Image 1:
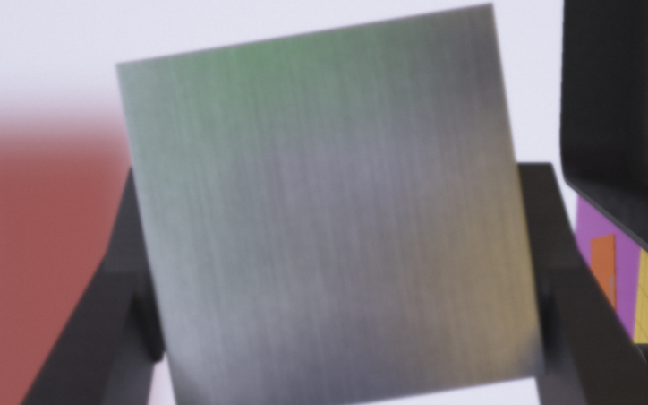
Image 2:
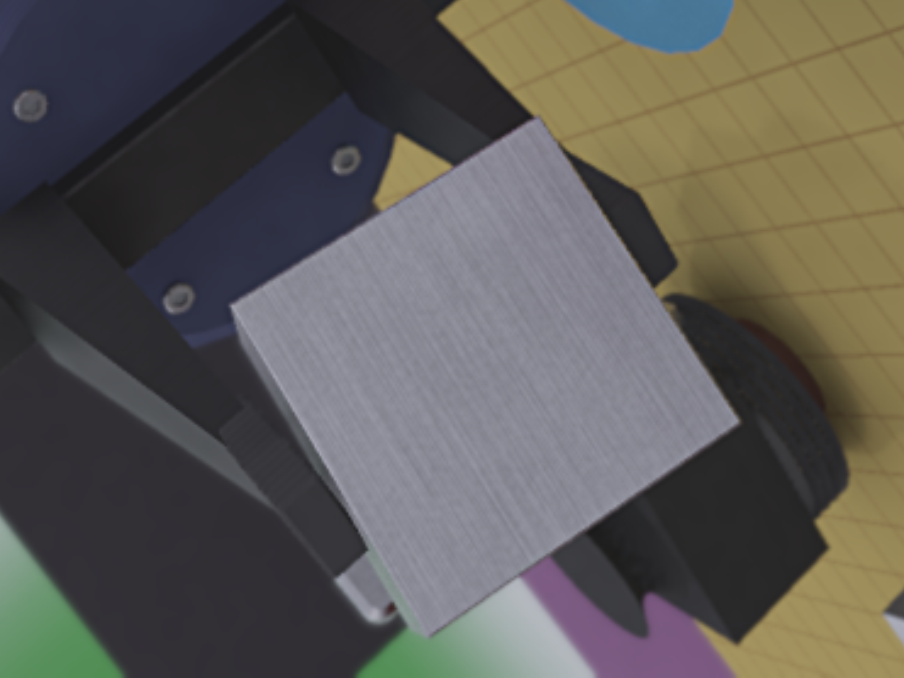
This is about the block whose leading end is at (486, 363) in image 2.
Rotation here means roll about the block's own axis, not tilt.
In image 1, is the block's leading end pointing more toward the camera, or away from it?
Away
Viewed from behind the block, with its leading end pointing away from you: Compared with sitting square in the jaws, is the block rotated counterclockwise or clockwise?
Counterclockwise
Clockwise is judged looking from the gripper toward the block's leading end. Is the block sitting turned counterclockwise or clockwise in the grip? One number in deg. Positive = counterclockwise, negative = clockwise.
9
